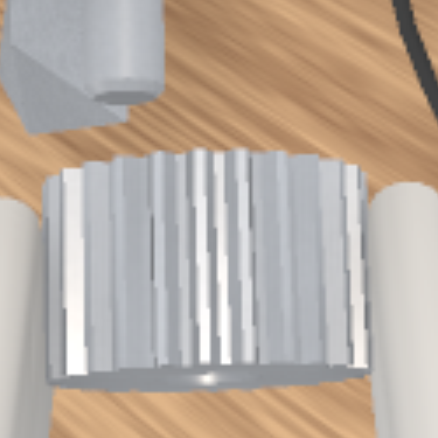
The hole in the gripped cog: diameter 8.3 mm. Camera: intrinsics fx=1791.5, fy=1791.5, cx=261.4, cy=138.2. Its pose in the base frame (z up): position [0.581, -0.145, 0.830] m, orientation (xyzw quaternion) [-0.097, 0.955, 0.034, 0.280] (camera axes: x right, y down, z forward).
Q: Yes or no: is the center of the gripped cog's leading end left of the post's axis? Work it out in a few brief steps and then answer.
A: Leading end at (204, 183), post at (124, 97)
Gap along the axis ≈ 7.5 mm
Pushed straight on, it lands at (201, 91)
Its miss has a component of 77.2 px right
Scale that way ≈ 12.34 px/mm
Offset = 77.2 / 12.34 = 6.3 mm
=> No
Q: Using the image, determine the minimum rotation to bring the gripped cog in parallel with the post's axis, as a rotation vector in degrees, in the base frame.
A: [0, 0, 0]
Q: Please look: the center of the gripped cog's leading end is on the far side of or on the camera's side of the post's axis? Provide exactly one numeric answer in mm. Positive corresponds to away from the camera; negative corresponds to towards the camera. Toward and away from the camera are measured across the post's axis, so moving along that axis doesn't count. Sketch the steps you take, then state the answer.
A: Leading end at (204, 183), post at (124, 97)
Gap along the axis ≈ 7.5 mm
Pushed straight on, it lands at (201, 91)
Its miss has a component of 4.4 px towards the camera
Scale that way ≈ 2.98 px/mm
Offset = 4.4 / 2.98 = 1.5 mm
=> -1.5
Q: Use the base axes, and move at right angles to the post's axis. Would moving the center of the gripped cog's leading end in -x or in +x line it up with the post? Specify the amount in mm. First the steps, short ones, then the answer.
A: Move right ≈ -6.3 mm, along [-0.79, -0.18, -0.59]
Move away from the camera ≈ 1.5 mm, along [0.51, 0.34, -0.79]
x: -6.3 × -0.79 + 1.5 × 0.51 = 5.7 mm
=> 5.7 mm +x
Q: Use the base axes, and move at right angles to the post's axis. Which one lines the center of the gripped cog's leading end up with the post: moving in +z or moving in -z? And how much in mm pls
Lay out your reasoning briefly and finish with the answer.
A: Move right ≈ -6.3 mm, along [-0.79, -0.18, -0.59]
Move away from the camera ≈ 1.5 mm, along [0.51, 0.34, -0.79]
z: -6.3 × -0.59 + 1.5 × -0.79 = 2.5 mm
=> 2.5 mm +z
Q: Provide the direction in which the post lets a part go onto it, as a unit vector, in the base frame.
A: [0.34, -0.92, -0.17]
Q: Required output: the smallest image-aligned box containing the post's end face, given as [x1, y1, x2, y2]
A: [93, 90, 155, 105]
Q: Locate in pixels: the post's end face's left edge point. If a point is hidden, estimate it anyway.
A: (93, 98)
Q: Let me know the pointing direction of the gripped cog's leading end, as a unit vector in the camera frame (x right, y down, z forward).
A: [-0.04, -0.98, 0.22]
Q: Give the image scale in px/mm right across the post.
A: 12.3
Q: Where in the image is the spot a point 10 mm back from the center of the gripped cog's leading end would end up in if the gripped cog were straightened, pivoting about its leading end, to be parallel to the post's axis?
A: (208, 307)
